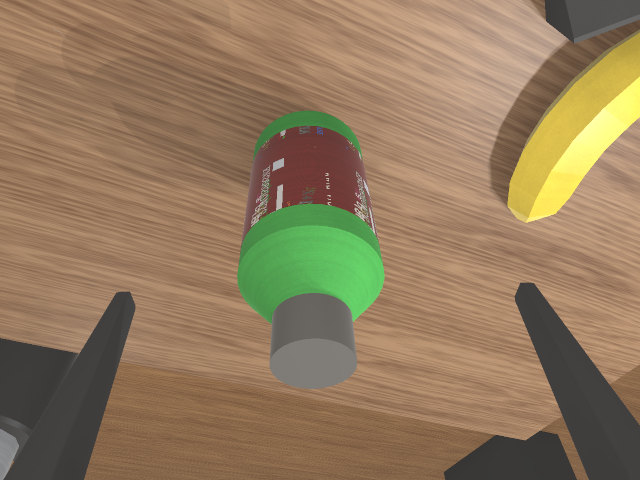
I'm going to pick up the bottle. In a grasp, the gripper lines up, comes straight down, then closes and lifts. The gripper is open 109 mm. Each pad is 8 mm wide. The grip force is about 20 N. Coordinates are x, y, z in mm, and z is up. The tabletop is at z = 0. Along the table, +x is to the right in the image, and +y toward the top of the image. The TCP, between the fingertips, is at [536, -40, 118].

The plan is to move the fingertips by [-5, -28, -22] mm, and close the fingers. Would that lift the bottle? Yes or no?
Yes
